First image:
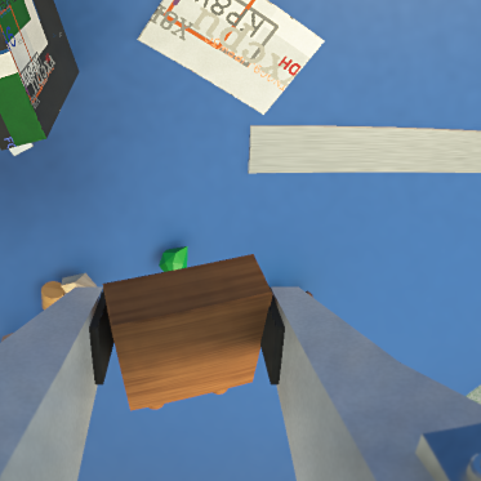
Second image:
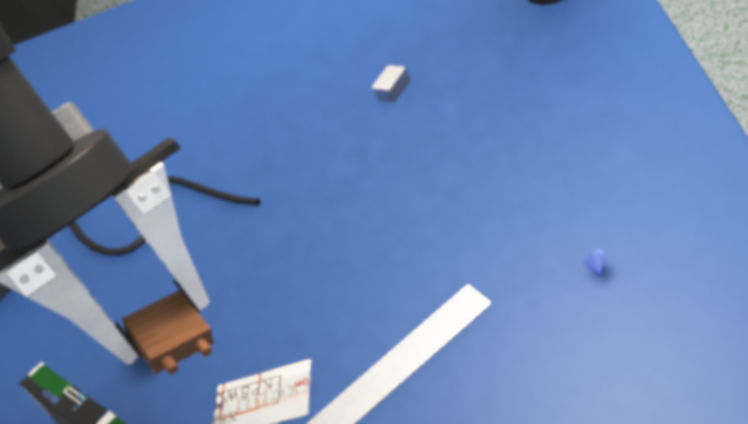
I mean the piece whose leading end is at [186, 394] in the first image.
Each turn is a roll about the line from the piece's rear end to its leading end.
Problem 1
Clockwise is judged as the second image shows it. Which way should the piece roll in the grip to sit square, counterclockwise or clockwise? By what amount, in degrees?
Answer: counterclockwise, 15 deg
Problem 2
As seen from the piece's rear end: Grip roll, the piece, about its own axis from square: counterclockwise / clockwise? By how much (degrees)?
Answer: counterclockwise, 15 deg
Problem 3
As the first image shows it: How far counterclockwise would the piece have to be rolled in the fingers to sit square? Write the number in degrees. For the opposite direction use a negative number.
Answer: -15
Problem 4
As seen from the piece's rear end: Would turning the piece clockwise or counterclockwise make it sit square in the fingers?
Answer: clockwise
